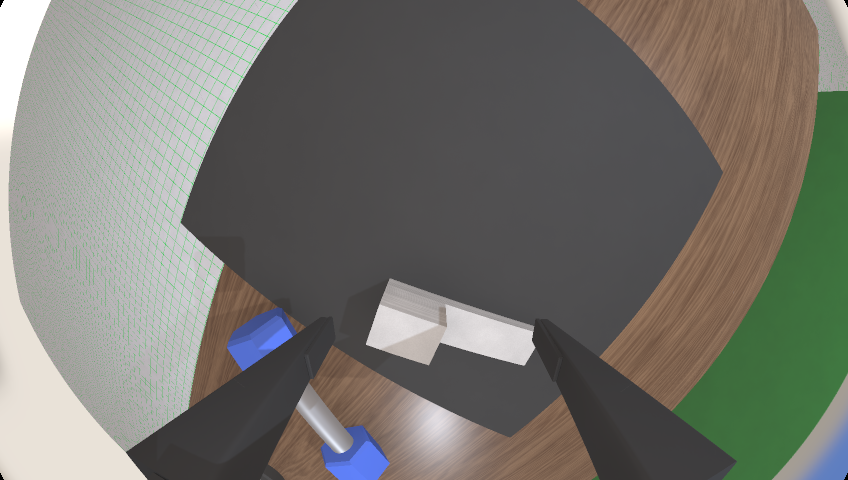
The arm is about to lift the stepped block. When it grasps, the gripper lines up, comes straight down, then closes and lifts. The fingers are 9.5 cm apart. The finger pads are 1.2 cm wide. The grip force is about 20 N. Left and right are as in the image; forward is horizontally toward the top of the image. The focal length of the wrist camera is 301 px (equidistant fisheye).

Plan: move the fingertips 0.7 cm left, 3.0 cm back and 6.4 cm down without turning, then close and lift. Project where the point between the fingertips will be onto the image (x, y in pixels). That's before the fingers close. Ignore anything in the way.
(424, 321)

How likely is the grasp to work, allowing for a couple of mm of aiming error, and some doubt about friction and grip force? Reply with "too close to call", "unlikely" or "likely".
likely

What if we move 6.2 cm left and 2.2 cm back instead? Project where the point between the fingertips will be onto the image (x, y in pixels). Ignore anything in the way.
(314, 361)

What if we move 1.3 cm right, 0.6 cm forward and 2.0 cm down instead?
(459, 303)

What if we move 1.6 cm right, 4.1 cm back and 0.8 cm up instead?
(463, 407)

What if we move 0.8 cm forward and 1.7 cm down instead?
(434, 300)
